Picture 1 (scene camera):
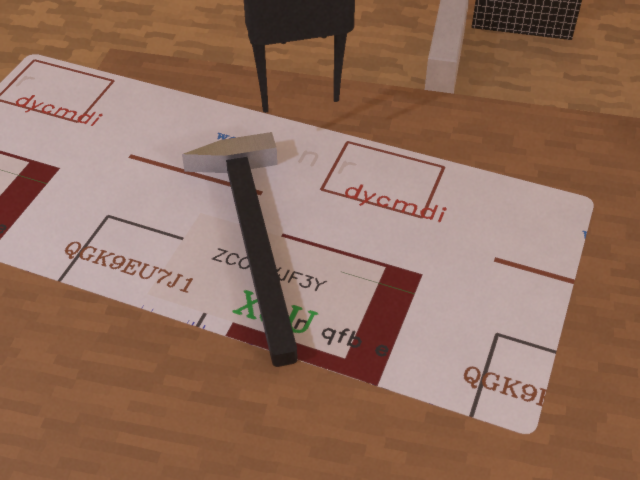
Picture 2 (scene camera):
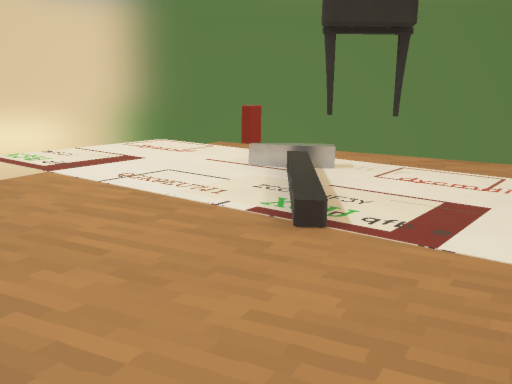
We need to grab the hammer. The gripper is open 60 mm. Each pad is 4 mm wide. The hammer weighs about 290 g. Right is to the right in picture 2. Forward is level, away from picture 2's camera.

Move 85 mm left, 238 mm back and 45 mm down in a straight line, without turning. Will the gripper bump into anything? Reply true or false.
false
